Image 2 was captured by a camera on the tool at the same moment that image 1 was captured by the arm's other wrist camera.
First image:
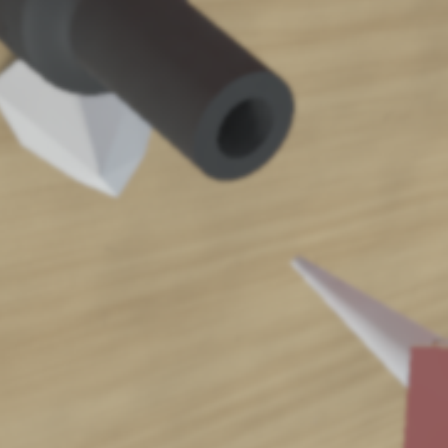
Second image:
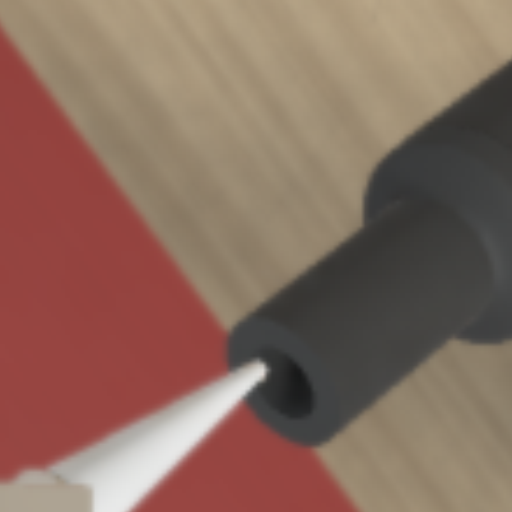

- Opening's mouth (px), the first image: (246, 128)
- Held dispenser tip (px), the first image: (296, 260)
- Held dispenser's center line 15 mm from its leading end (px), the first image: (386, 331)
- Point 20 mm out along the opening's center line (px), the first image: (365, 230)
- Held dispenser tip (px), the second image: (260, 367)
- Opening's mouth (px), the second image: (281, 383)
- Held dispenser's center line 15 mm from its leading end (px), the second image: (128, 463)
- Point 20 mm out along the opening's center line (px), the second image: (130, 504)
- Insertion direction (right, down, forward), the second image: [0.71, -0.58, 0.39]
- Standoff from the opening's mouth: 9.3 mm
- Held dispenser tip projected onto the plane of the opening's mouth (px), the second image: (332, 310)
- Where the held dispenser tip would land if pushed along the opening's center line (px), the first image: (246, 215)

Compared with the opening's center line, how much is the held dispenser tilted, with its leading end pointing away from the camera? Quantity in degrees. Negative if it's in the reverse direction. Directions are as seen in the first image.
0

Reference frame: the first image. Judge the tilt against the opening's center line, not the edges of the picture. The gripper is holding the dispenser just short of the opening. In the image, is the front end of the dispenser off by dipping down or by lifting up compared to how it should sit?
down

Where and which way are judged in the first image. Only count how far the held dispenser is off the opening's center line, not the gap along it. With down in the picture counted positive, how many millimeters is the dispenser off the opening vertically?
7.6 mm

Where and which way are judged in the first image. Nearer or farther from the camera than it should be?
farther

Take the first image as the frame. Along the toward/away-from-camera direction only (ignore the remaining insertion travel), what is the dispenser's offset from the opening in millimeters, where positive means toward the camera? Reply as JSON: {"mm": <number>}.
{"mm": -10.3}
